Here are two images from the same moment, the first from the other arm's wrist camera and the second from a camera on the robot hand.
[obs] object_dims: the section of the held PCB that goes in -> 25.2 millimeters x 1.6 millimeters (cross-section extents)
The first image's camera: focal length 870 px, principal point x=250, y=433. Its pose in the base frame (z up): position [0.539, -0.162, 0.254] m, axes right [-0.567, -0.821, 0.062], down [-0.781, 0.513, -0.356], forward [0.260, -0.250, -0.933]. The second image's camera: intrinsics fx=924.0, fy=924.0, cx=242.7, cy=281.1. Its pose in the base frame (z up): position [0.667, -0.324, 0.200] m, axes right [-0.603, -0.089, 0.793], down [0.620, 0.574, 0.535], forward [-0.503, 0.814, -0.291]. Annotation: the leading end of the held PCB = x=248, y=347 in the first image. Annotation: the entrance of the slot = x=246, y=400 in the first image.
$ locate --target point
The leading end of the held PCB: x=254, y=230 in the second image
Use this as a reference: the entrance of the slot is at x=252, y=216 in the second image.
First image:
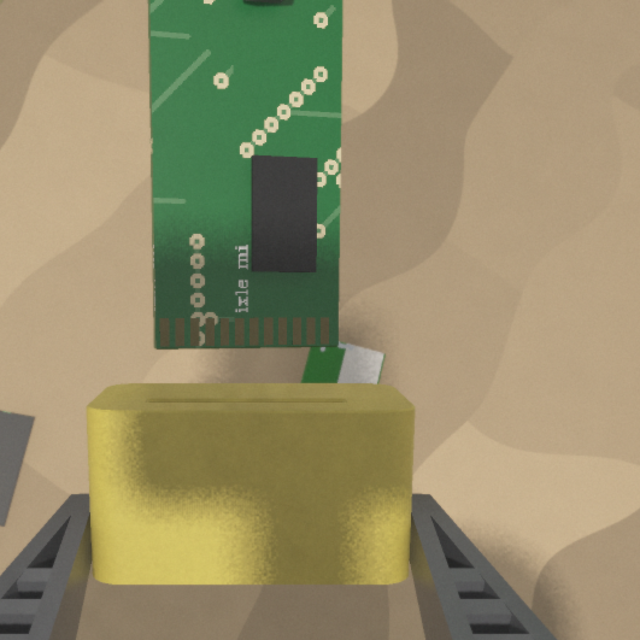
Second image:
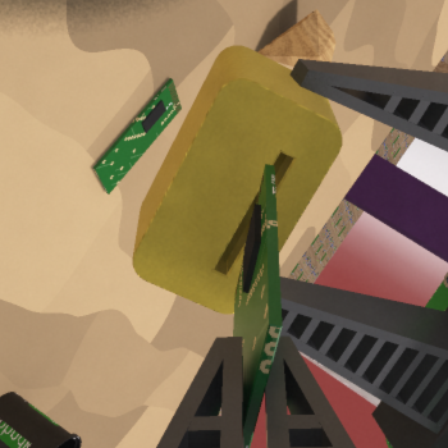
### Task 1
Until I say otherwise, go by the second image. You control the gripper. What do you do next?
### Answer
Swing the held PCB's back end 3° to the right, pivoting on its tip. Twist it 16° clockwise, as seen from its back end. Then guide it straight in.
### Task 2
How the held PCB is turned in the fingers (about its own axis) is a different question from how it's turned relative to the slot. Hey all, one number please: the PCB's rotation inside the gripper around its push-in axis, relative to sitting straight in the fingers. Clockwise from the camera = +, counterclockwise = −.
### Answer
13°
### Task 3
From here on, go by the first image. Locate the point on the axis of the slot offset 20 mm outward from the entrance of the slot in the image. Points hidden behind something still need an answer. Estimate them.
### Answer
x=245, y=249
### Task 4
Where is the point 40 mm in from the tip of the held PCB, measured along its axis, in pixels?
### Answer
x=247, y=32
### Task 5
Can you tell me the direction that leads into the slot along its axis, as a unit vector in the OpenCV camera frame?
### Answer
[0.00, 0.98, 0.20]
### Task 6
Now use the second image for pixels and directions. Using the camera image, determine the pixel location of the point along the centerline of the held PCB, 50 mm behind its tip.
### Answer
x=252, y=387
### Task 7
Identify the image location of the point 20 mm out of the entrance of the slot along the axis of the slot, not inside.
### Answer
x=258, y=266
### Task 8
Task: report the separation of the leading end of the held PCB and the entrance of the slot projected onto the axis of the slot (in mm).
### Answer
7 mm
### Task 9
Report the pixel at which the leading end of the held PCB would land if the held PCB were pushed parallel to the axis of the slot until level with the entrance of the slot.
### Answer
x=252, y=214
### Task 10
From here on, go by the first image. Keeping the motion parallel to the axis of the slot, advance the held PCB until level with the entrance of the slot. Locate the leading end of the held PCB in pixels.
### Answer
x=248, y=399
